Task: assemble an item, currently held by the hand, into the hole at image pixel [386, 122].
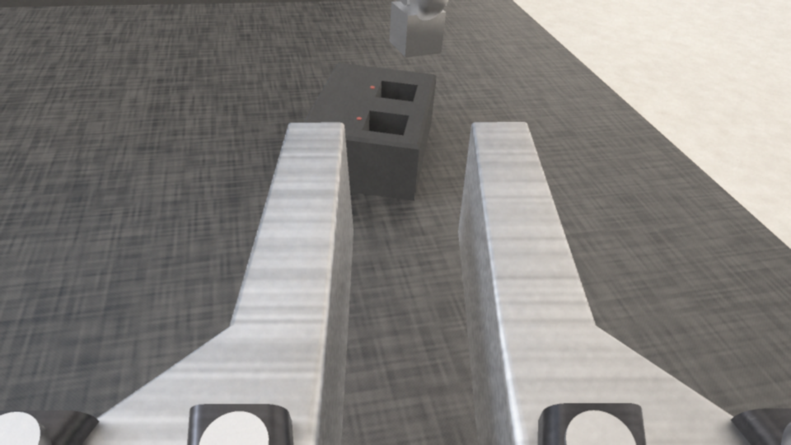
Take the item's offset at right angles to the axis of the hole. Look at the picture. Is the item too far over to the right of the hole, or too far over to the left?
right
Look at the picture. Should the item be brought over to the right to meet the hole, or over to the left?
left
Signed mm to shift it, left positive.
9.7 mm
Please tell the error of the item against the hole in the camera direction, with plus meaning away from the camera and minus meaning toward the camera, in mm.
+12.9 mm
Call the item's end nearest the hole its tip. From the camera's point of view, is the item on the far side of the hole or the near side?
The far side
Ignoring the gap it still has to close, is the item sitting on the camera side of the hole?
No
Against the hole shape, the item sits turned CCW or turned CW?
CCW
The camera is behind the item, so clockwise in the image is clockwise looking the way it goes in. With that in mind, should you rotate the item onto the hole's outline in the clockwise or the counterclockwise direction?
Rotate it in the clockwise direction.
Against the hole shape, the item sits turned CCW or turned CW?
CCW
